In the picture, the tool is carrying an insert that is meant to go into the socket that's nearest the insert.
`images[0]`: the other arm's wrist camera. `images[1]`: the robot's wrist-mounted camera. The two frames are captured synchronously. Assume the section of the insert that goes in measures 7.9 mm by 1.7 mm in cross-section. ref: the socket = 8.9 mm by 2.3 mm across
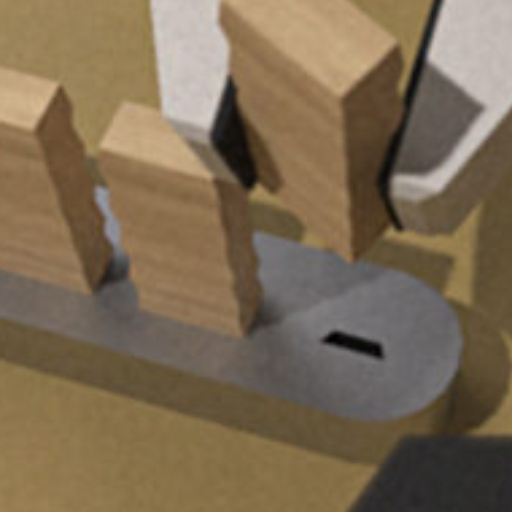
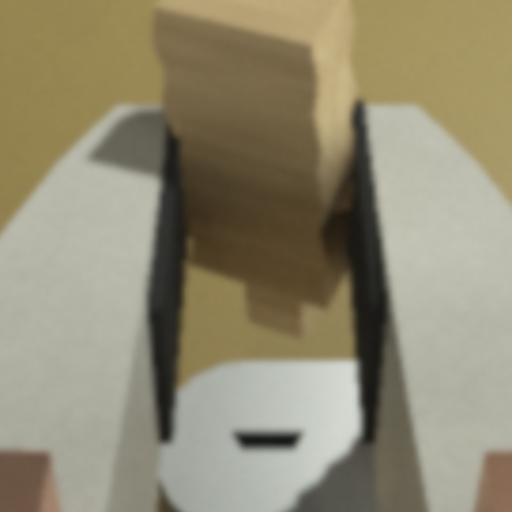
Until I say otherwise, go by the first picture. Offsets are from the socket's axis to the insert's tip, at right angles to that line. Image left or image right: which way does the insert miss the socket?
Image left
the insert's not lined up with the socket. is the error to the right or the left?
to the left
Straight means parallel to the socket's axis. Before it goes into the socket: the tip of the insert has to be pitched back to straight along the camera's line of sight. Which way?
Toward the lens
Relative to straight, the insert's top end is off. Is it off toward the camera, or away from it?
toward
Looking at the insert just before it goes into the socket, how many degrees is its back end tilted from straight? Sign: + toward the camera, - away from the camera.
+11.3°
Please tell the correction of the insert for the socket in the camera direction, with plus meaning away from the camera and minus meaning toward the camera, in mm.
+2.4 mm
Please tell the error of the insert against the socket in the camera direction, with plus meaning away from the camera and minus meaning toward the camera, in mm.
-2.4 mm
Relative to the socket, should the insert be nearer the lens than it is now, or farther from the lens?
Farther
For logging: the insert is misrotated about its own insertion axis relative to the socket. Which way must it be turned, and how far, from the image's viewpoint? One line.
counterclockwise 23.9 degrees
